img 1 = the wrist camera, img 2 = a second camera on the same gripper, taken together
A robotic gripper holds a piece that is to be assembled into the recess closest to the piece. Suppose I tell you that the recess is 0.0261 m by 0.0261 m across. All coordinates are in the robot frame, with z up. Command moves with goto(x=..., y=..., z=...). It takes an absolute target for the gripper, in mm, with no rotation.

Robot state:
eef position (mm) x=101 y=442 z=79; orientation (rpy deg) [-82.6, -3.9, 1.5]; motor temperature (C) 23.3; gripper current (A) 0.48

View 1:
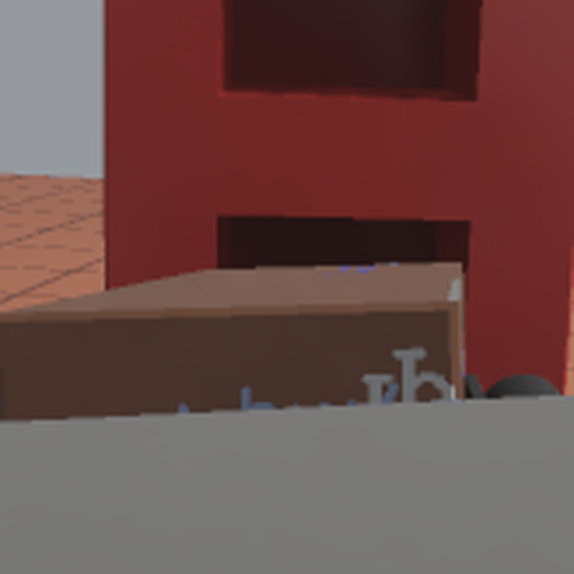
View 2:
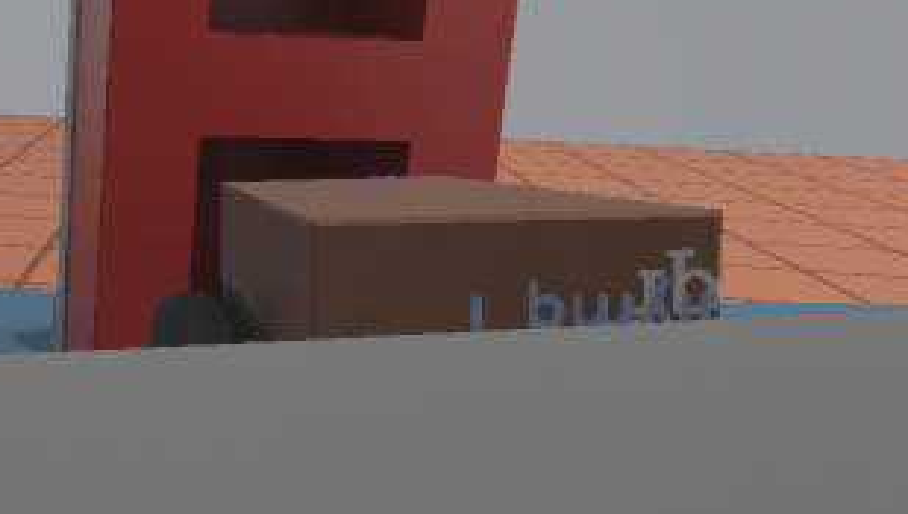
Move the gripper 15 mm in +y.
goto(x=101, y=457, z=79)
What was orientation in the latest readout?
[-82.6, -3.9, 1.5]
